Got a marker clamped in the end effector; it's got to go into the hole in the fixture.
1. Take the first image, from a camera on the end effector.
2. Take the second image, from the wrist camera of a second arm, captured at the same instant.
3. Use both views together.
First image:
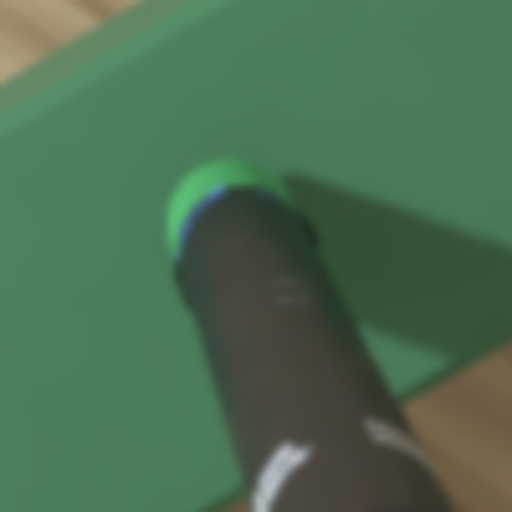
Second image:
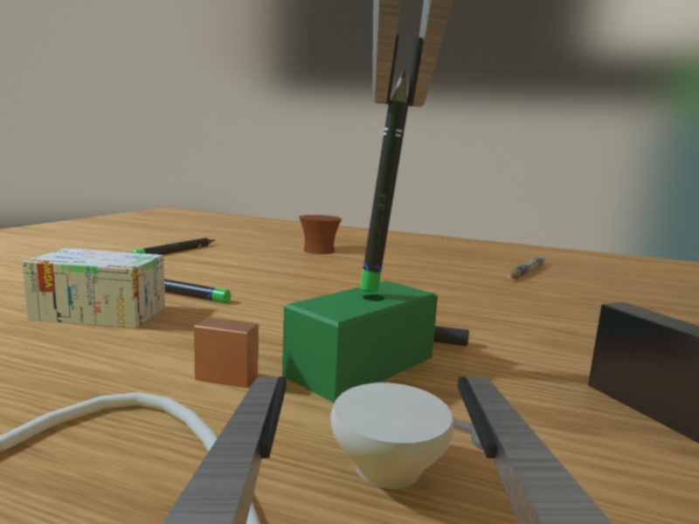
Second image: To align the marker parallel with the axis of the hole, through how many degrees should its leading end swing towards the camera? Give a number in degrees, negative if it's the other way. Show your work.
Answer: If it were straight, the marker would be seen about 74° from end-on
It's seen about 75° from end-on
Its back end leans 75 - 74 = 1° farther from the camera, so its leading end points closer to the camera
So: -1
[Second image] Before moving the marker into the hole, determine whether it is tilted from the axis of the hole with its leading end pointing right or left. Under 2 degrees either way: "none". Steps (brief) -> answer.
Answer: Leading end at (368, 289)
50 mm back along its center line: (381, 210)
If it were straight, that would be at (374, 210)
The difference has a component of 7.6 px right
At about 1.66 px/mm, that's 7.6 / 1.66 = 4.6 mm
Its back end leans asin(4.6 / 50) = 5° that way, so its leading end points left
So: left
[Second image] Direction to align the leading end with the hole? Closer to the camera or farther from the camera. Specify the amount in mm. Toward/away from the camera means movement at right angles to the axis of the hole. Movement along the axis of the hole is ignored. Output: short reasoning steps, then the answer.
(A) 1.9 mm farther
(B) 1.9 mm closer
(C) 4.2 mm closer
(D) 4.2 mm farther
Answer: Leading end at (368, 289), hole at (373, 297)
Gap along the axis ≈ 3.7 mm
Pushed straight in, it lands at (368, 295)
Its miss has a component of 1.9 px farther from the camera
Scale that way ≈ 0.45 px/mm
Offset = 1.9 / 0.45 = 4.2 mm
So: C
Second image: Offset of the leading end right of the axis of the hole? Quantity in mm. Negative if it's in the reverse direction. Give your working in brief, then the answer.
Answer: Leading end at (368, 289), hole at (373, 297)
Gap along the axis ≈ 3.7 mm
Pushed straight in, it lands at (368, 295)
Its miss has a component of 5.4 px left
Scale that way ≈ 1.61 px/mm
Offset = 5.4 / 1.61 = 3.4 mm
So: -3.4
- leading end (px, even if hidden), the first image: (230, 220)
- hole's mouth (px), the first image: (248, 266)
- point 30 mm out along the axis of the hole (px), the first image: (248, 331)
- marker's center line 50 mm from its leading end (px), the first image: (281, 346)
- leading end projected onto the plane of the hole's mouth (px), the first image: (230, 213)
